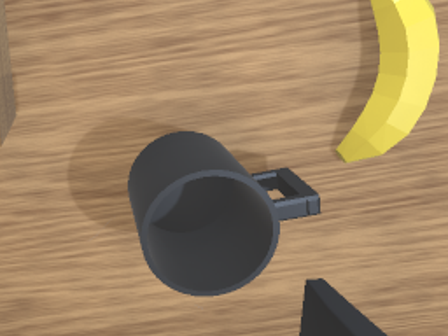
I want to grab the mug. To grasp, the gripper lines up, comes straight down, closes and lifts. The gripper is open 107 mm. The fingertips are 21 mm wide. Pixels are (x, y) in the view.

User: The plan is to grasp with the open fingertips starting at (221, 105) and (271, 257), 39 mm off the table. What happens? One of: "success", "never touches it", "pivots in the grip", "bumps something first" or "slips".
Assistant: success
